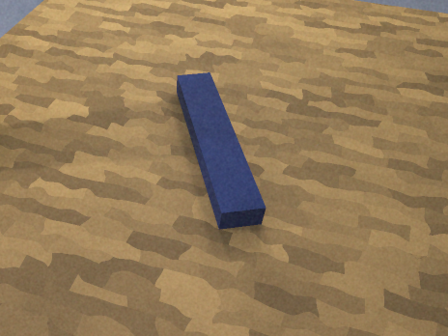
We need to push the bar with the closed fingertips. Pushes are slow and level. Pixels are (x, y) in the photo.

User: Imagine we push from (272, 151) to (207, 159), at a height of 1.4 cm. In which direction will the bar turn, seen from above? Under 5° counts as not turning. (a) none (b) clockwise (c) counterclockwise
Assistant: b
